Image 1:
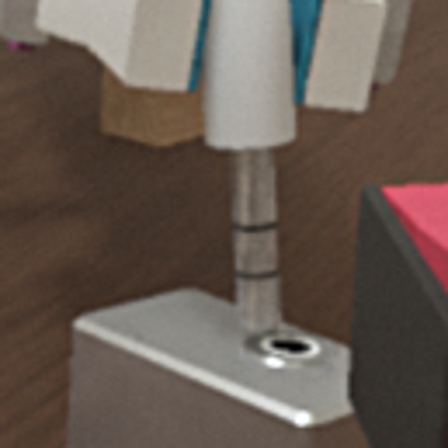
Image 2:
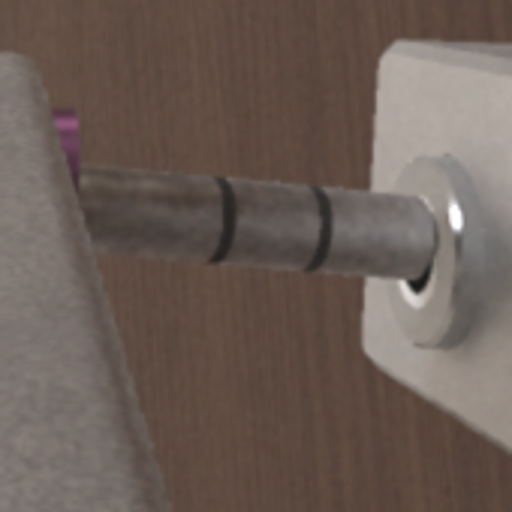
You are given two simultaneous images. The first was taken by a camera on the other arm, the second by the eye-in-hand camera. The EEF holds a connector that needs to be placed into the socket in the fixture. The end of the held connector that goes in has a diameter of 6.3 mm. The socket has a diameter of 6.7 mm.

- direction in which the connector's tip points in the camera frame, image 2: [0.97, 0.10, 0.20]
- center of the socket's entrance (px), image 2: (417, 251)
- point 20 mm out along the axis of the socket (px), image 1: (303, 220)
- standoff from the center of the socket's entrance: 1.5 mm
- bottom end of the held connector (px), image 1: (260, 330)
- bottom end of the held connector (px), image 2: (423, 239)
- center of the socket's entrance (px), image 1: (290, 346)
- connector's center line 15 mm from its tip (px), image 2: (237, 222)
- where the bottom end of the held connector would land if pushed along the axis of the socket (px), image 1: (259, 339)
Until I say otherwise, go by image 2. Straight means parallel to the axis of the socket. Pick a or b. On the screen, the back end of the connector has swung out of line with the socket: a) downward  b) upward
b
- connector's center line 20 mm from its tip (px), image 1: (253, 203)
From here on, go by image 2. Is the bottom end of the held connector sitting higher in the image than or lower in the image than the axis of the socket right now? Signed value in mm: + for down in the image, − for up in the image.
-1.0
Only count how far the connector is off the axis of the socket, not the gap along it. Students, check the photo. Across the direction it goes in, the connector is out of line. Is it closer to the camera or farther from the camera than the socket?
Closer
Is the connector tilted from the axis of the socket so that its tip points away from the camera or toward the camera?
away
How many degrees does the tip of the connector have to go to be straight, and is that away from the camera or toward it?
7.4°, toward the camera
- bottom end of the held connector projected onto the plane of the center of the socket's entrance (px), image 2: (443, 239)
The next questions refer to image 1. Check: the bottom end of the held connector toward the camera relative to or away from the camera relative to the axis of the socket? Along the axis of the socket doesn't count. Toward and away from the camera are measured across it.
away
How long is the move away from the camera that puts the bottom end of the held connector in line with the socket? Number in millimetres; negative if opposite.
-1.6
